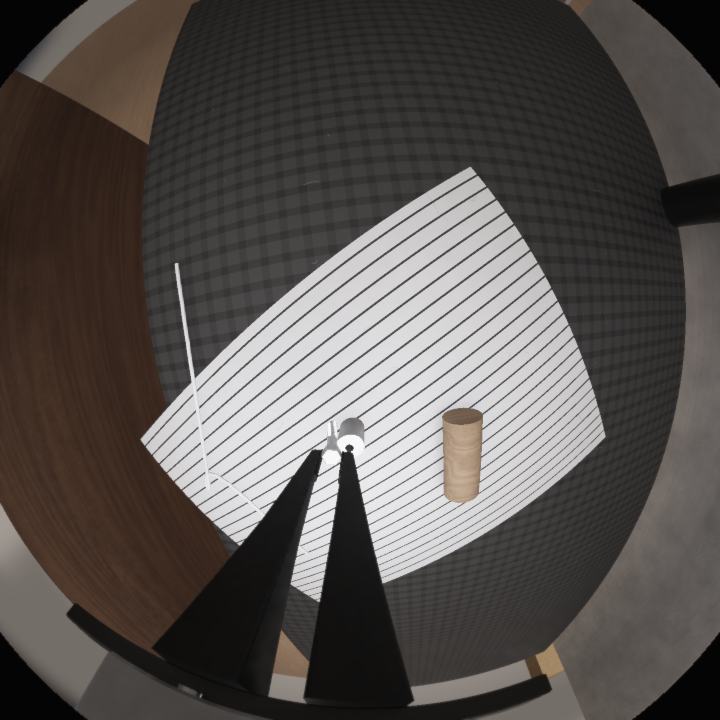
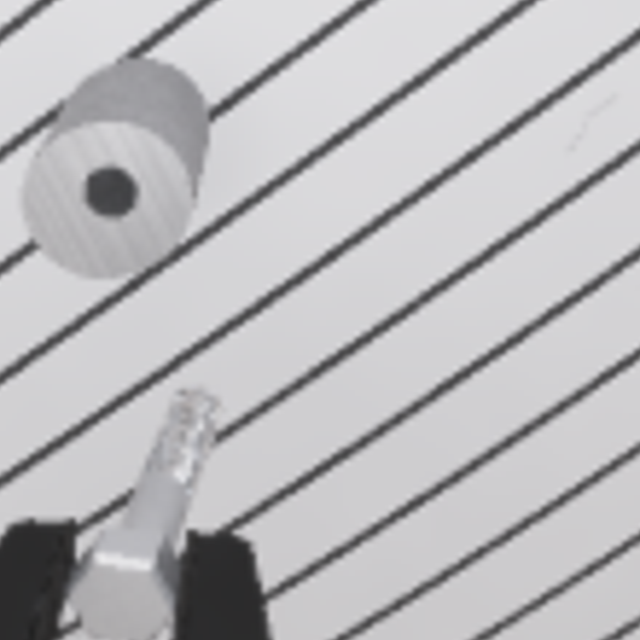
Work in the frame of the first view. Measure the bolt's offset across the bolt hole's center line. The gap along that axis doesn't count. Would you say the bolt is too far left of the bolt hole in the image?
Yes
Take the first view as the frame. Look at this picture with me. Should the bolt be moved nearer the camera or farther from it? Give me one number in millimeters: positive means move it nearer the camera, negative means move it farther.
-20.3 mm
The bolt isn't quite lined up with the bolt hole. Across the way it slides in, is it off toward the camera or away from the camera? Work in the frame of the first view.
toward
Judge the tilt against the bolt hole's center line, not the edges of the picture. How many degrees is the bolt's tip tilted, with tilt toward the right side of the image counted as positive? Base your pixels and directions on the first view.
-5°
